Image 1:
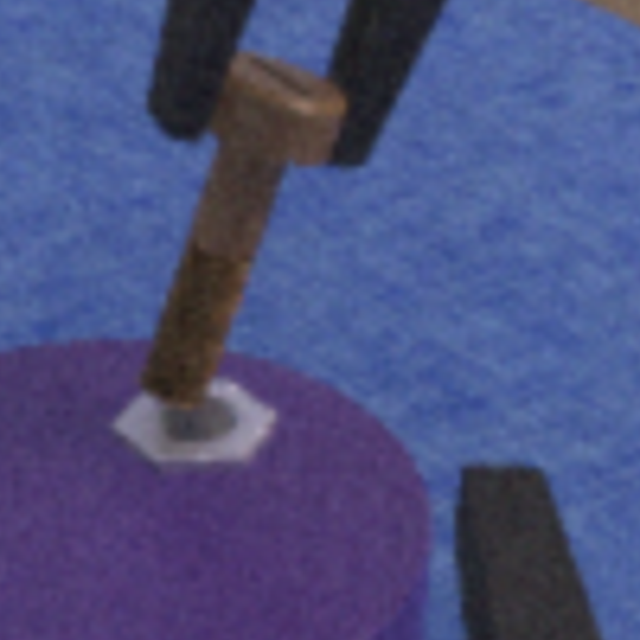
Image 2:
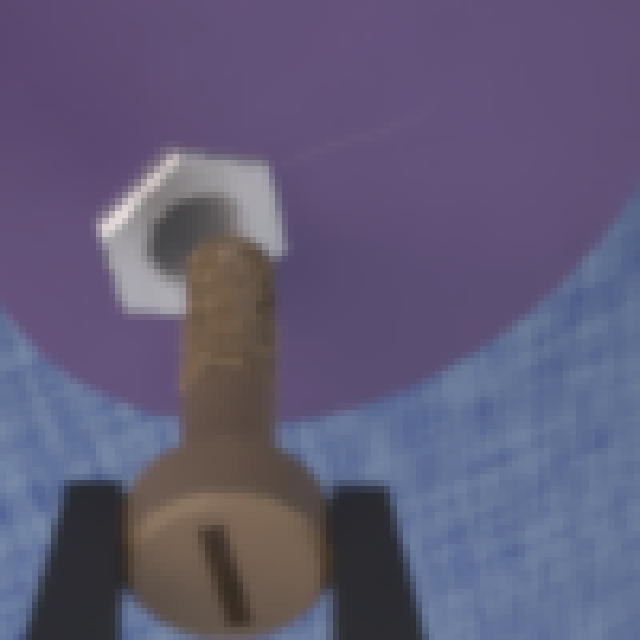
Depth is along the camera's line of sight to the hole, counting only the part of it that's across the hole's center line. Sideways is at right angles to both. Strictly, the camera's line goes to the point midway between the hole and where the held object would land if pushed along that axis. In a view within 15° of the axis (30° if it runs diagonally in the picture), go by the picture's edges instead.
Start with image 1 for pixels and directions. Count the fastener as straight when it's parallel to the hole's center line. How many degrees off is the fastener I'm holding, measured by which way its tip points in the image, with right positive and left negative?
-18°
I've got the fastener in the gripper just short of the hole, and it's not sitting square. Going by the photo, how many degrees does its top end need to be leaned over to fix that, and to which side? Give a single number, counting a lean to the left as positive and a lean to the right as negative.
18°
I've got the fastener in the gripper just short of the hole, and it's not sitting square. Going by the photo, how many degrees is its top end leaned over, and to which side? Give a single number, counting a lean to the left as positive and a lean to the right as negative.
-18°
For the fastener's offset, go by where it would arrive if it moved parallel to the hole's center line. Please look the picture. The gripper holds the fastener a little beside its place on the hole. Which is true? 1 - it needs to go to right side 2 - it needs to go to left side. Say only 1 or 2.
1
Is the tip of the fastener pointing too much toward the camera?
Yes
